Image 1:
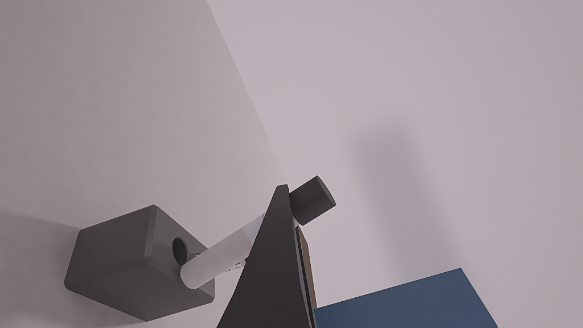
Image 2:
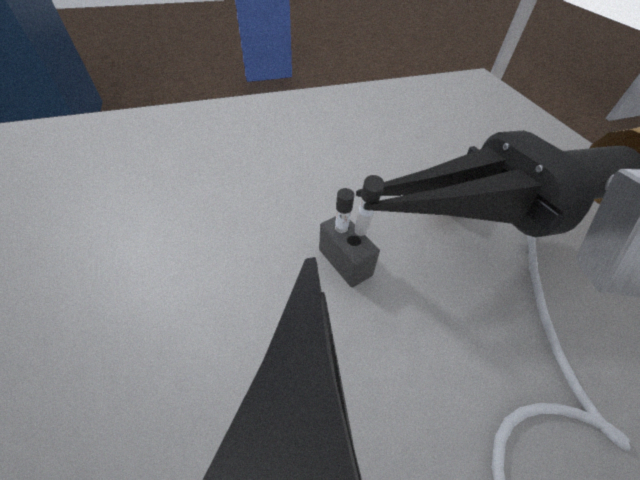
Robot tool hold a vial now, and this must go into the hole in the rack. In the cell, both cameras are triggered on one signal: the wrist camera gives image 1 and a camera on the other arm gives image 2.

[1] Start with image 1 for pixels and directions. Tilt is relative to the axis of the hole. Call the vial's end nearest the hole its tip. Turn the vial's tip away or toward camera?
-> toward
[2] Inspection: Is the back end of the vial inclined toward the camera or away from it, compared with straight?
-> The back end is inclined 5° toward the camera.
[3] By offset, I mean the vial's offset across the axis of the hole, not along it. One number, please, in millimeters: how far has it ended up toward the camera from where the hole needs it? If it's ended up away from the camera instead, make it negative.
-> +1.4 mm
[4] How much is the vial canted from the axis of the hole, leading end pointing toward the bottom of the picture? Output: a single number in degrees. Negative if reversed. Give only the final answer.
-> +14
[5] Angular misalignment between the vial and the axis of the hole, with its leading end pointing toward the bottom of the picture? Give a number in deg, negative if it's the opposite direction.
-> +14
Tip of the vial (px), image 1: (189, 277)
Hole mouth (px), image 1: (181, 251)
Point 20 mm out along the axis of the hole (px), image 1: (224, 237)
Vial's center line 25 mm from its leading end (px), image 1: (237, 246)
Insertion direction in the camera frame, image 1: [-0.94, 0.32, 0.13]
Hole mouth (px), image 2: (354, 240)
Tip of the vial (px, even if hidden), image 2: (360, 230)
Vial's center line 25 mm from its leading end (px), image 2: (365, 215)
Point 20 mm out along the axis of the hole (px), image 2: (357, 223)
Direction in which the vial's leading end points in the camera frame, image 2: [-0.01, 0.43, 0.90]
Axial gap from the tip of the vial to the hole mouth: 1.6 mm
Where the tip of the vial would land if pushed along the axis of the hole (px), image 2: (360, 231)
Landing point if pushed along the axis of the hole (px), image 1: (185, 278)
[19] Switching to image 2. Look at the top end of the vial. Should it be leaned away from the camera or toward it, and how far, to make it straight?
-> Away from the camera, 14 degrees
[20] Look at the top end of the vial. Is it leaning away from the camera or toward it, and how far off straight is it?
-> Toward the camera, 14 degrees
